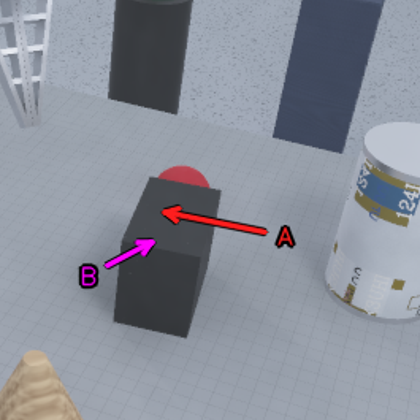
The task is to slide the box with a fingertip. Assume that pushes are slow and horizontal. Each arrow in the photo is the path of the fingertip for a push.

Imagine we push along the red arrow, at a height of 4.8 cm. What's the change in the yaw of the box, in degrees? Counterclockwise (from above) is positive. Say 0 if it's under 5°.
47
